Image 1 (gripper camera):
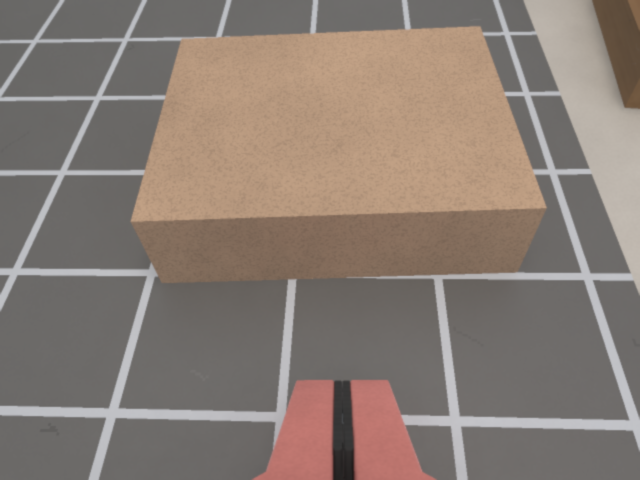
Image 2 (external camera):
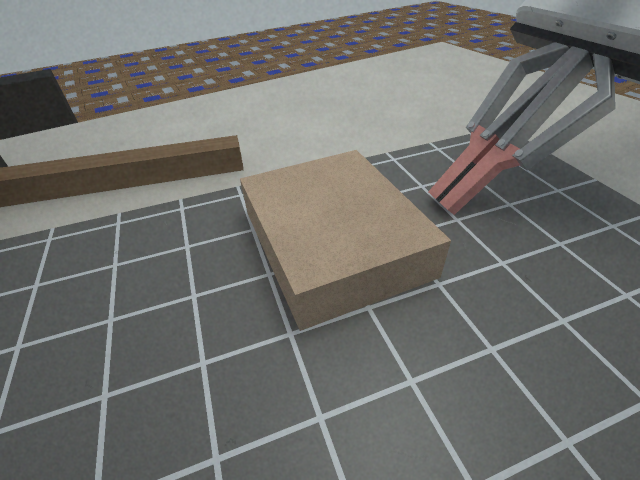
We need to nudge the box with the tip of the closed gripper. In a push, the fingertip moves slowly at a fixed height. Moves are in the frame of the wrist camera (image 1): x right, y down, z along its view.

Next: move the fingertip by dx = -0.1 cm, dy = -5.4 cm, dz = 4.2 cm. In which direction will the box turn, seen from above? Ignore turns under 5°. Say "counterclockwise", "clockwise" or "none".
none

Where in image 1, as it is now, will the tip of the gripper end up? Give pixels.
[335, 199]

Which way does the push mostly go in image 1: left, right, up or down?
up

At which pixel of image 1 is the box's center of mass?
[333, 144]

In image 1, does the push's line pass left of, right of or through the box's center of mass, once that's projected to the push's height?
Through it
